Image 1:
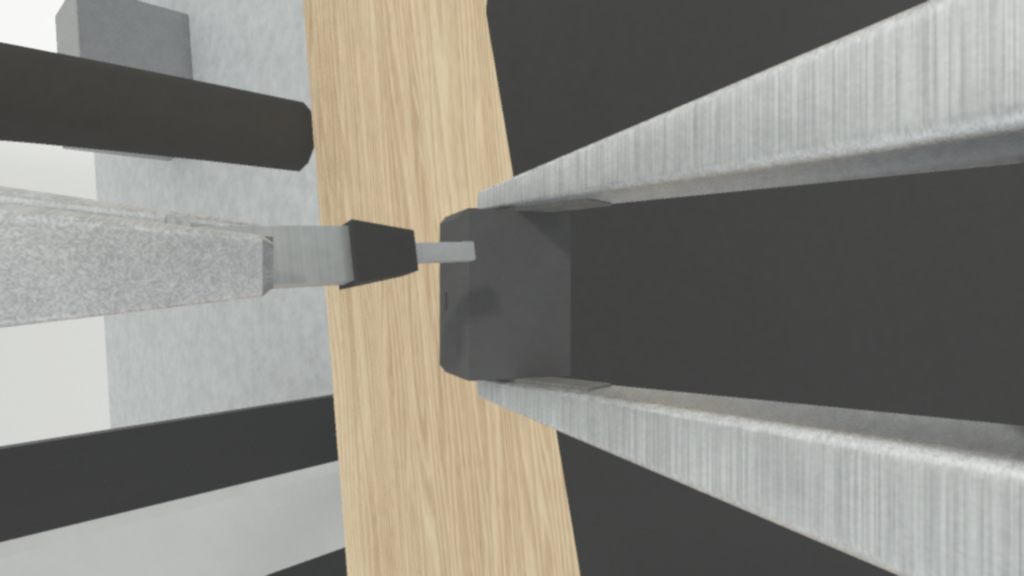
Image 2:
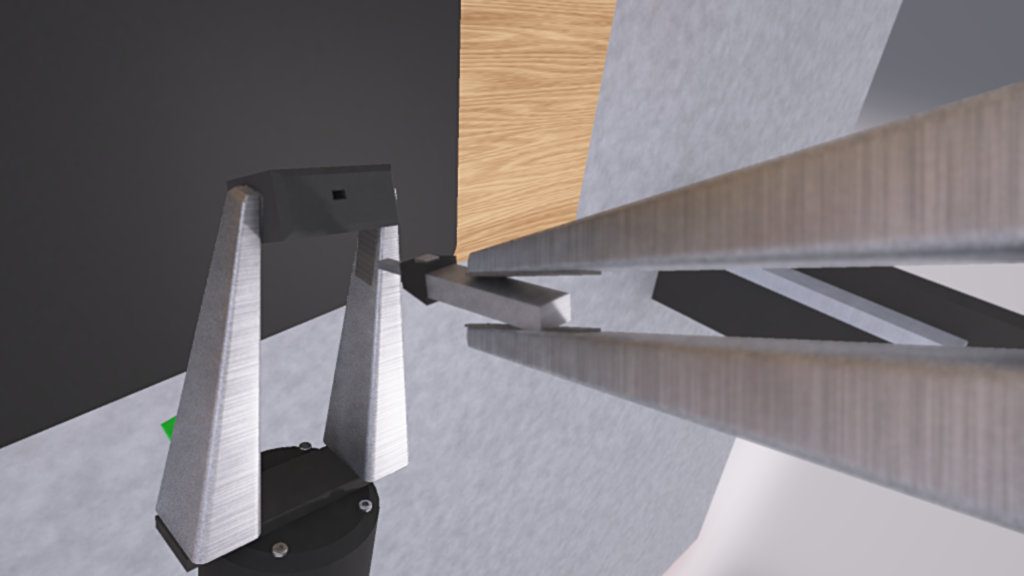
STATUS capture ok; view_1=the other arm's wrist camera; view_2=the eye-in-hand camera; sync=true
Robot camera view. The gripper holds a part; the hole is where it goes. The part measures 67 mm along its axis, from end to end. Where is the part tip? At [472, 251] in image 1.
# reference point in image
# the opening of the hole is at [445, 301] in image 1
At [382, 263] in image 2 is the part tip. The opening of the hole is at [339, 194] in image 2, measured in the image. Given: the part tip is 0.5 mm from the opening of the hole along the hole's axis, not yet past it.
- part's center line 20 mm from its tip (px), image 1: [381, 254]
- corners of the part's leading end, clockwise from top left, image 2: [376, 261], [387, 257], [388, 265], [377, 268]
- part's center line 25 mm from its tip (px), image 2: [436, 278]
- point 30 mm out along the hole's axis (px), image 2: [408, 182]
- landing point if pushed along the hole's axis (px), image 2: [381, 263]
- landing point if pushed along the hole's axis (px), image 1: [474, 251]
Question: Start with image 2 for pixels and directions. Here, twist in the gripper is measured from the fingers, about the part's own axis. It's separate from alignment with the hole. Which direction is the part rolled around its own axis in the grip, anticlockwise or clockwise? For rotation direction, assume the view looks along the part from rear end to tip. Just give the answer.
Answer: anticlockwise
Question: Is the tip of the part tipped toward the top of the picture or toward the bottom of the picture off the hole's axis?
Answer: up
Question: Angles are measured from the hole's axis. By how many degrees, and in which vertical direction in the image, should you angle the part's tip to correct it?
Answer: 11° down
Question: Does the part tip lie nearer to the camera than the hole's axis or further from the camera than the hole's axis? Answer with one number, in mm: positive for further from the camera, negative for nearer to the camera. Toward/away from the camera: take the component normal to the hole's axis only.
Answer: 11
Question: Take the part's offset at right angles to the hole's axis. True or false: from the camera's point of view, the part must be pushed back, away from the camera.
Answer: False
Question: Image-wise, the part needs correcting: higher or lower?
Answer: Higher
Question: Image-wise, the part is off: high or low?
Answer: Low
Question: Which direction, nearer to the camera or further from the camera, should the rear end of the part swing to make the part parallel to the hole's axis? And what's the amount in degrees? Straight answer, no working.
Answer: 4° further
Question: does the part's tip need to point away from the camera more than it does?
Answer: no
